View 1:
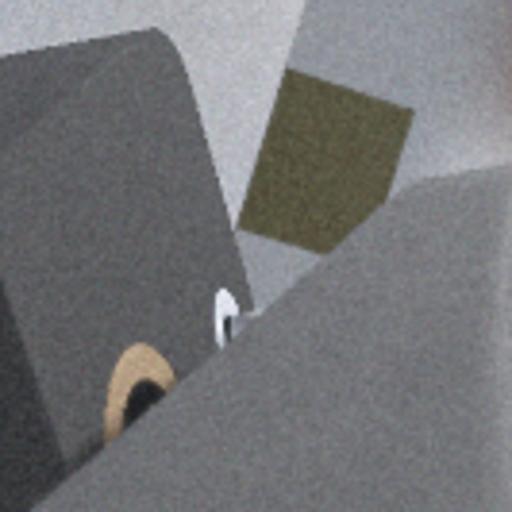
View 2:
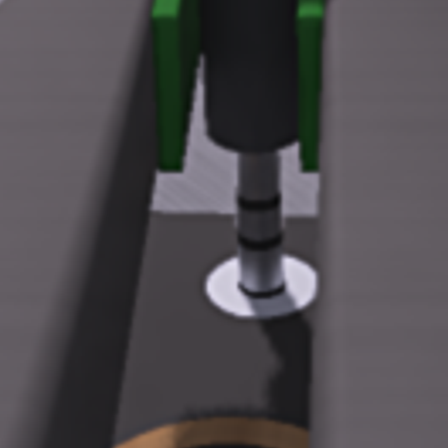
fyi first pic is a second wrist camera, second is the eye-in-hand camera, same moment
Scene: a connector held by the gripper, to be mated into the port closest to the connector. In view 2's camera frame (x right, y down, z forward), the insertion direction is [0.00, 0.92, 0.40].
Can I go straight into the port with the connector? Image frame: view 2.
Yes. It's lined up and straight, so push it straight in.
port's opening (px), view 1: (229, 333)
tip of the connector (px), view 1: (231, 333)
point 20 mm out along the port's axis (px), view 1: (435, 297)
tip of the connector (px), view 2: (261, 283)
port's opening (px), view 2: (262, 285)
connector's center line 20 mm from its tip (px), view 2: (253, 55)
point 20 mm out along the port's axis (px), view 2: (257, 53)
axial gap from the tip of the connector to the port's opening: 0.2 mm
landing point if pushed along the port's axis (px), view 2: (262, 285)
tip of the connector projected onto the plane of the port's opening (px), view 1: (229, 333)
